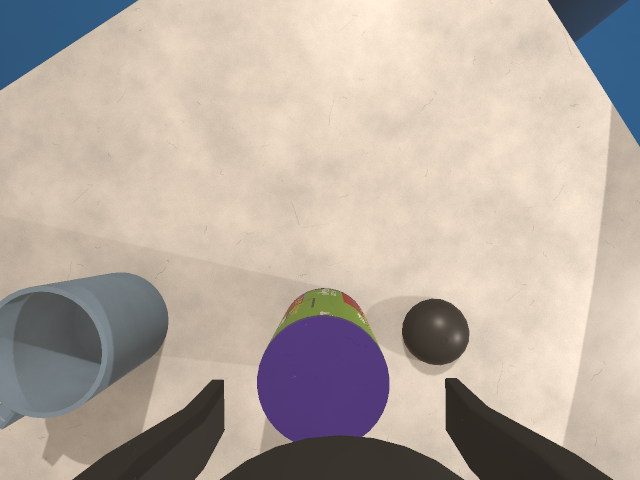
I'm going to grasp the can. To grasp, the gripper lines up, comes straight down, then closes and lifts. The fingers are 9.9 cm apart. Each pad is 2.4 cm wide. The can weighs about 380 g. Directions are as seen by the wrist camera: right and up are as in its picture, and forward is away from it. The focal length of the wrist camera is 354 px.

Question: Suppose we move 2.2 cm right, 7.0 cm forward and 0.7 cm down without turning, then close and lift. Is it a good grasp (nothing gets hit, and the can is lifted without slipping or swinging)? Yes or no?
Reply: No

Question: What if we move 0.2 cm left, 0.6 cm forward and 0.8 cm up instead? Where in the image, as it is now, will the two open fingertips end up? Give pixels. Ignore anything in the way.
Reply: [223, 382] and [436, 381]

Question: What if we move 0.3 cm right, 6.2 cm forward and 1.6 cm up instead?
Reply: [255, 333] and [414, 332]

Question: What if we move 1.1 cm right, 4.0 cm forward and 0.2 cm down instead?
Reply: [262, 376] and [438, 375]

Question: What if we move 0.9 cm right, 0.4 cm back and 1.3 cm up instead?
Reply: [242, 380] and [469, 378]

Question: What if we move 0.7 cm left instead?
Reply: [207, 405] and [428, 404]

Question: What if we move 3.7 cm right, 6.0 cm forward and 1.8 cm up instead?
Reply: [310, 331] and [471, 330]

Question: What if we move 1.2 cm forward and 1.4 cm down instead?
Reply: [231, 422] and [436, 422]
